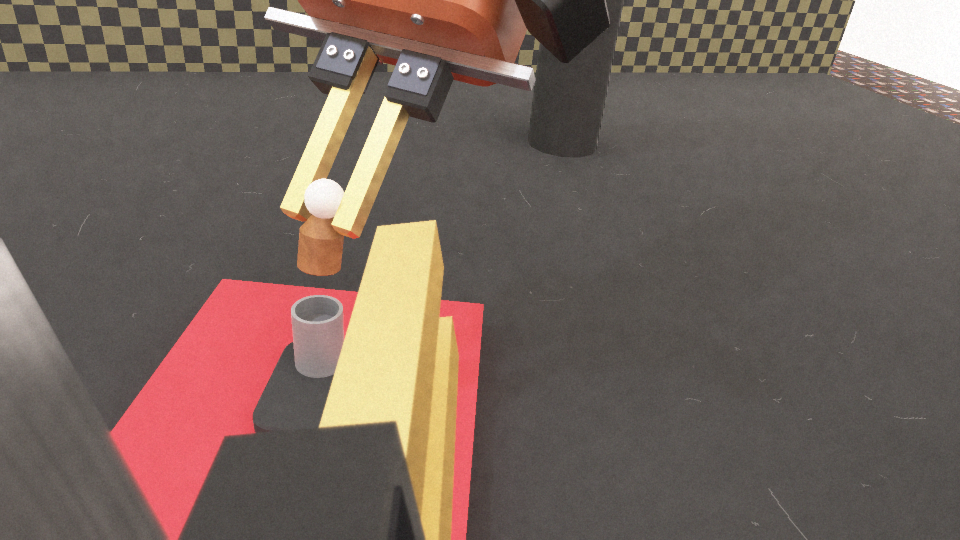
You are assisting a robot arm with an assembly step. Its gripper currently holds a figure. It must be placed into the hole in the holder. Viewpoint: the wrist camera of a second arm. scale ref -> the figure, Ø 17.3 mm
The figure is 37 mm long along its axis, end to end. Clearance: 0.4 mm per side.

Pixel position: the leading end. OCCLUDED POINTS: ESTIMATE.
(318, 267)
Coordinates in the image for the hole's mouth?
(317, 308)
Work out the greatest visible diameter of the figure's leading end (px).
41
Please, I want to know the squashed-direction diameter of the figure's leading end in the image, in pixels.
17
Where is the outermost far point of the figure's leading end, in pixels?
(318, 258)
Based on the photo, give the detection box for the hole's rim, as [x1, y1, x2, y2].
[295, 297, 338, 321]
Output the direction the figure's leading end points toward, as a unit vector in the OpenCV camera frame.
[-0.18, 0.90, 0.40]
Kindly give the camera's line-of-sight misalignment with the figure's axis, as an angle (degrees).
65
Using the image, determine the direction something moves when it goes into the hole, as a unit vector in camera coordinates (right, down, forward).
[-0.08, 0.85, 0.52]
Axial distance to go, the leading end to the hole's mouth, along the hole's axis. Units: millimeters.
21 mm
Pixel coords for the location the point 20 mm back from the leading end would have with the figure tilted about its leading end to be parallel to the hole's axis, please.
(316, 223)
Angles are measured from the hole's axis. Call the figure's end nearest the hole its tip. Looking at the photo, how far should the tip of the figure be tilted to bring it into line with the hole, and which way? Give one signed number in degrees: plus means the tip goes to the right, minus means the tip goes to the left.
7°
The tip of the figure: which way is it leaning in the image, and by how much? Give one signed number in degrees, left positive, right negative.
7°
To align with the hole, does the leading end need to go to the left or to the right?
left
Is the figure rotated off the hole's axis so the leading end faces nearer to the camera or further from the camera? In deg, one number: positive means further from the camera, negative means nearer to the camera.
-6
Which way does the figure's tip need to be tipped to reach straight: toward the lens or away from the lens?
Away from the lens, by 6°.
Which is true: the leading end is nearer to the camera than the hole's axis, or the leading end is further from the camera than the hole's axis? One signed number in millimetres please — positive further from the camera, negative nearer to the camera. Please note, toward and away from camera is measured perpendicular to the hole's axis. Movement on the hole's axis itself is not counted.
-1
